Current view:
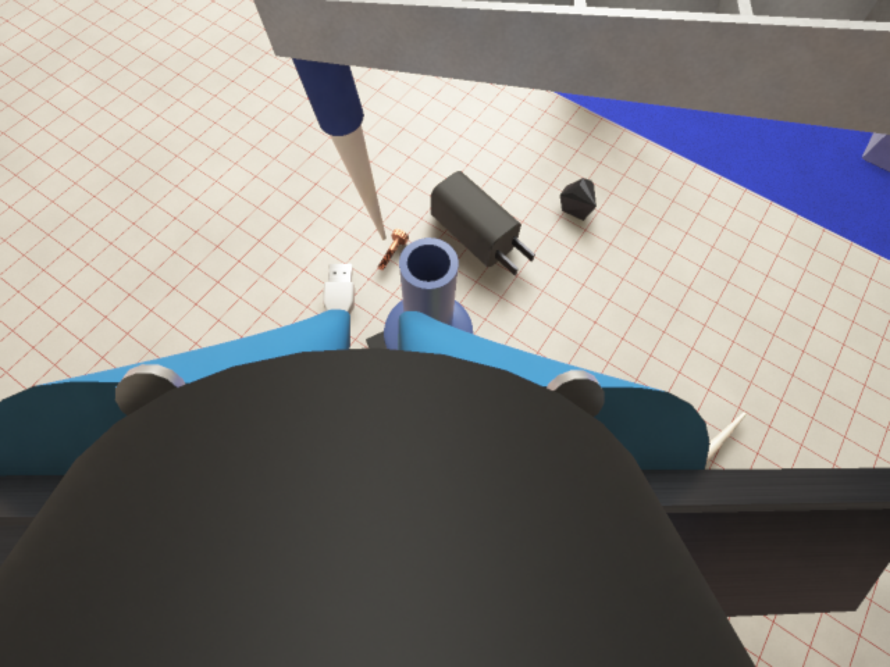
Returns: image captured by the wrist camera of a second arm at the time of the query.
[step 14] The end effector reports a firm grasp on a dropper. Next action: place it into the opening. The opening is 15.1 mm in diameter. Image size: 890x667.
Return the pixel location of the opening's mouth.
[428, 262]

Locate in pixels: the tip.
[383, 237]

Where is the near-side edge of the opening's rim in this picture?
[430, 281]

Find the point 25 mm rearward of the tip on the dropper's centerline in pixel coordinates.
[367, 193]

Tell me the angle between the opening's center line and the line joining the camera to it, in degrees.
31

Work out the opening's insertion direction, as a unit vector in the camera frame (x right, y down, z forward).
[-0.02, 0.41, 0.91]

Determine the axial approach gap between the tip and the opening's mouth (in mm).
10.3

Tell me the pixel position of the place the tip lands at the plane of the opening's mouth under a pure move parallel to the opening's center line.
[385, 254]

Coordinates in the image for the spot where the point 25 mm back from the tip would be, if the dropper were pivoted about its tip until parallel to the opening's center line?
[377, 189]

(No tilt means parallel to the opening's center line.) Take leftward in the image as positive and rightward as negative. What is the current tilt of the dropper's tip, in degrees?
-6°

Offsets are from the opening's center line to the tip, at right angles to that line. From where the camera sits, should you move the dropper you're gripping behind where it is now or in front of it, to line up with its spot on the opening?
In front

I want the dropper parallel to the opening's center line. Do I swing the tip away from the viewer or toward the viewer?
toward

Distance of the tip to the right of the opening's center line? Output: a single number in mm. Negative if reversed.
-14.6
